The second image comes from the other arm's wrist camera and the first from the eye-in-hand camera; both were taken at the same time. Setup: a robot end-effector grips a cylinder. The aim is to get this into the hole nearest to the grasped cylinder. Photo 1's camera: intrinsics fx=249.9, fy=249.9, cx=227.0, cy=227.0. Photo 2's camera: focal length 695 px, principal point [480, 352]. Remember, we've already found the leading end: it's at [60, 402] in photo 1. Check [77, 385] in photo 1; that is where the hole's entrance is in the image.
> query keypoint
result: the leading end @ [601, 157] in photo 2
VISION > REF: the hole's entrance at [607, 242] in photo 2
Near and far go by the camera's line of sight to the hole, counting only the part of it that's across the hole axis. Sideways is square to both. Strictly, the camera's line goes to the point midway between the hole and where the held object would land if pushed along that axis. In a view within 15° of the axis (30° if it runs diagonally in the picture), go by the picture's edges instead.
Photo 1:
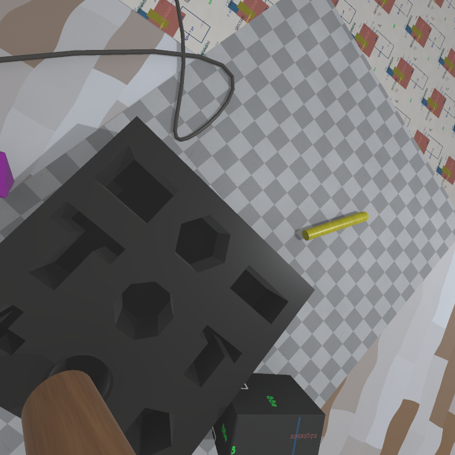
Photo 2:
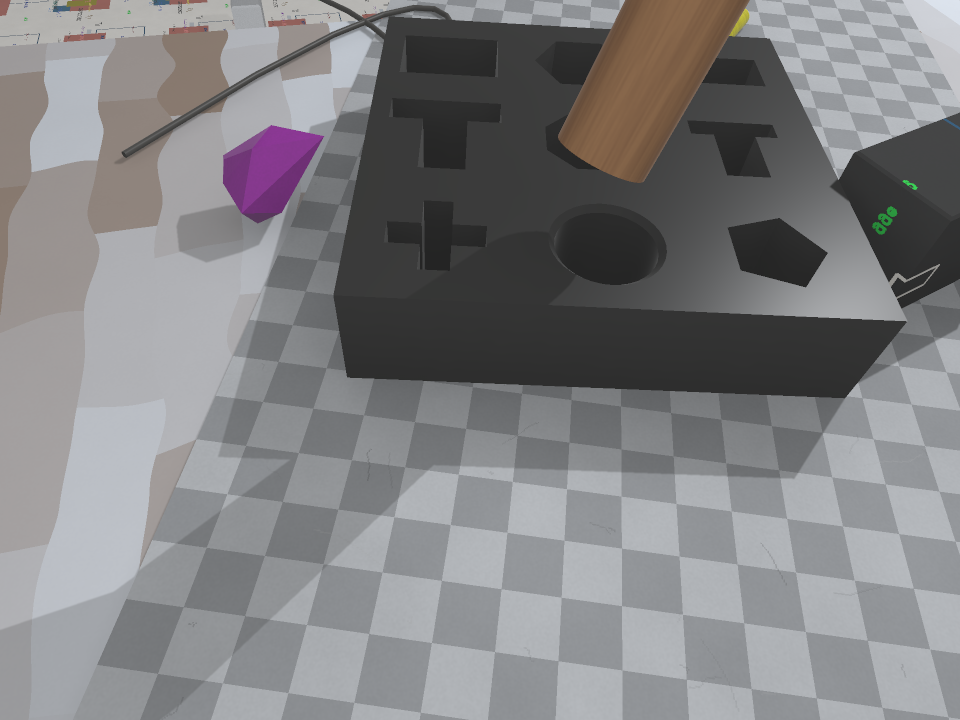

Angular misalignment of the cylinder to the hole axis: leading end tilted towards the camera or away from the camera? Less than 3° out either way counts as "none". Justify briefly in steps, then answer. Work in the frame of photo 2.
If it were straight, the cylinder would be seen about 55° from end-on
It's seen about 78° from end-on
Its tail end leans 78 - 55 = 23° away from the camera, so its leading end points towards the camera
Answer: towards
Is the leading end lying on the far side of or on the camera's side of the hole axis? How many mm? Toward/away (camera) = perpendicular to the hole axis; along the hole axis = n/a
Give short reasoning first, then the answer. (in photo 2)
Photo 2: leading end at [601, 157], hole at [607, 242]
Photo 1: leading end at [60, 402], hole at [77, 385]
Let g be the gap along the axis, d the offset away from photo 2's camera, and s the offset to the right in photo 2
s ≈ -6.5 mm
In photo 2 it looks 19.4 mm out along the axis: 0.76 g + 0.66 d + 0.01 s = 19.4
In photo 1 it looks 6.2 mm out along the axis: 0.54 g - 0.72 d + 0.44 s = 6.2
Solving: g = 22.1 mm, d = 4.0 mm
Answer: far side, 4.0 mm
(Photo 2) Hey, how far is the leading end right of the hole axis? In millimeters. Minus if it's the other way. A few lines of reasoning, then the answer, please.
Leading end at [601, 157], hole at [607, 242]
Gap along the axis ≈ 22.2 mm
Pushed straight in, it lands at [585, 227]
Its miss has a component of 24.5 px left
Scale that way ≈ 3.79 px/mm
Offset = 24.5 / 3.79 = 6.5 mm
Answer: -6.5
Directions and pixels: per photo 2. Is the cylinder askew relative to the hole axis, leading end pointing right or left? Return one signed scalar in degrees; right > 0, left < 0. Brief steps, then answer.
Leading end at [601, 157]
30 mm back along its center line: [667, 34]
If it were straight, that would be at [628, 36]
The difference has a component of 38.0 px right
At about 4.69 px/mm, that's 38.0 / 4.69 = 8.1 mm
Its tail end leans asin(8.1 / 30) = 16° that way, so its leading end points left
Answer: -16
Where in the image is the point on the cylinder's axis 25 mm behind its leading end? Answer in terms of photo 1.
[75, 445]
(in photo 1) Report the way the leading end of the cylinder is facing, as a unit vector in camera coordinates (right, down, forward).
[-0.68, -0.04, 0.73]
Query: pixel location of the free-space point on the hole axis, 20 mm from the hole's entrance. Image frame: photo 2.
[623, 180]
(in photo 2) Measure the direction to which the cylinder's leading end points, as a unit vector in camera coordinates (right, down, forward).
[-0.40, 0.76, 0.51]
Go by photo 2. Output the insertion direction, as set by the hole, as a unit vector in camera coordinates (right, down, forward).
[-0.05, 0.62, 0.78]
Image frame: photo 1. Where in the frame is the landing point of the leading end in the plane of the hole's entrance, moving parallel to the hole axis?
[77, 370]
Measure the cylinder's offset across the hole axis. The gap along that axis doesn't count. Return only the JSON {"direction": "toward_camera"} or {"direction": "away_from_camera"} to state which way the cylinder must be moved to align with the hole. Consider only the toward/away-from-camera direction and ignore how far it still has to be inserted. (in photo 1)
{"direction": "away_from_camera"}
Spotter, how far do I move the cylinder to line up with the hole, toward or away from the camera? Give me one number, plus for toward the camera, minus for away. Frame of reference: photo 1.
-6.8 mm
